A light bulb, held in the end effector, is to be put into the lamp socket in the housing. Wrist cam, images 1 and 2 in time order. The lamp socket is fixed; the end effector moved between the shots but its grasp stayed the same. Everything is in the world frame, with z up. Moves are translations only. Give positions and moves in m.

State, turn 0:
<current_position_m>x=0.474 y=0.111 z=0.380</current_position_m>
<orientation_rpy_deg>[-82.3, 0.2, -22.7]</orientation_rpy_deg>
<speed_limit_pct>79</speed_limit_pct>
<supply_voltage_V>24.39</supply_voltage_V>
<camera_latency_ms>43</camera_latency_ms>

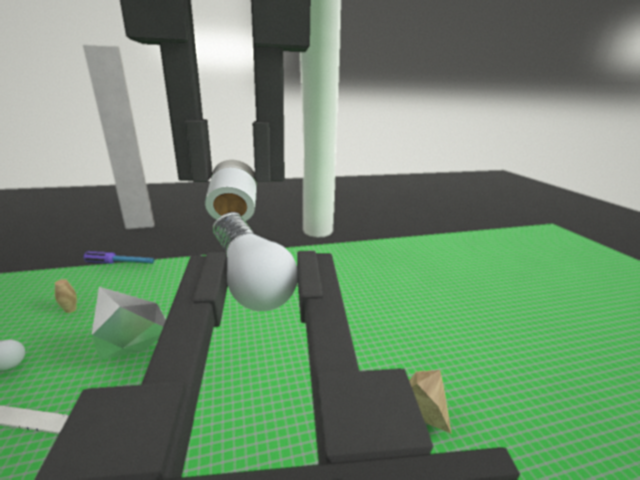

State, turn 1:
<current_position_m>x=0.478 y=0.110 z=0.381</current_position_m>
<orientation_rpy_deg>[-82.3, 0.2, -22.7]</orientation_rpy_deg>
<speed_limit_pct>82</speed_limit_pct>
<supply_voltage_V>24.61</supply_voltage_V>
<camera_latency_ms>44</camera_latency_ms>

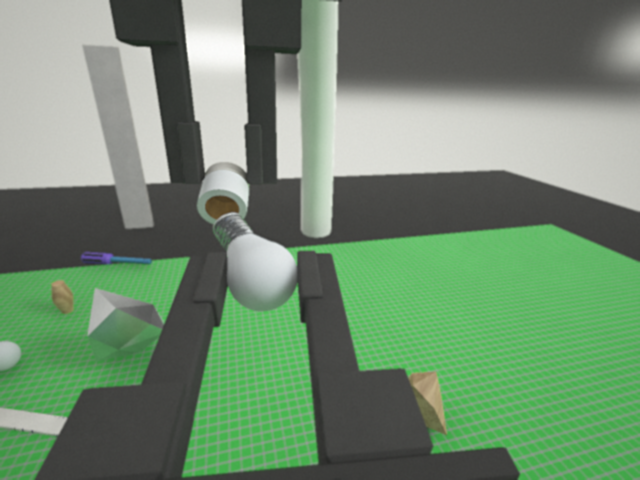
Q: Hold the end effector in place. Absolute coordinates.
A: x=0.478 y=0.110 z=0.381
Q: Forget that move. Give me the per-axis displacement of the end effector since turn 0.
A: x=0.004 y=-0.001 z=0.001
